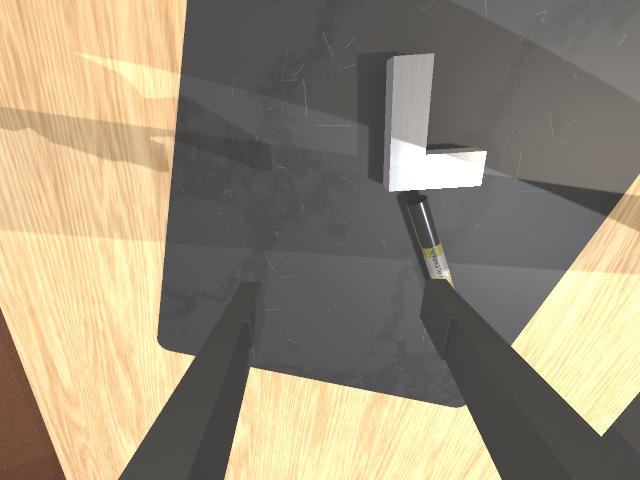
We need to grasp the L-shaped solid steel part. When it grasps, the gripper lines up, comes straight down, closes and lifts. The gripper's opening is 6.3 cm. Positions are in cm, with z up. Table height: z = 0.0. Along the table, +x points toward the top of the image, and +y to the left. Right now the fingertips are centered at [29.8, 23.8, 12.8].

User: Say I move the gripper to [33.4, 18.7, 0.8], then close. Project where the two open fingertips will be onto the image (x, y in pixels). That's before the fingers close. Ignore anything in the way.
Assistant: [357, 159] and [444, 158]

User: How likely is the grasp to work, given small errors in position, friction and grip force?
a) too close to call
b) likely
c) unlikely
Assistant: c

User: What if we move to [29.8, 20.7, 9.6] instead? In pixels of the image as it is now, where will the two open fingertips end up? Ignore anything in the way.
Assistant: [336, 261] and [462, 259]

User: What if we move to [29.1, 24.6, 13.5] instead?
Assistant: [242, 327] and [405, 325]
